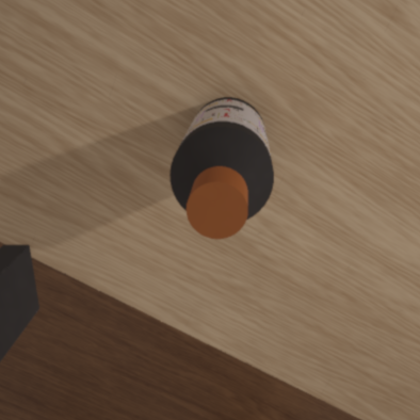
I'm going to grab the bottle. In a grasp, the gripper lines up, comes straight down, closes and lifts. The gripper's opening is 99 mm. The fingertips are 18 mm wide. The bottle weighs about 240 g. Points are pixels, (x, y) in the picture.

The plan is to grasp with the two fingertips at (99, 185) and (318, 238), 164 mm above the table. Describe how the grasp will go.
The fingers miss it, and close on air.
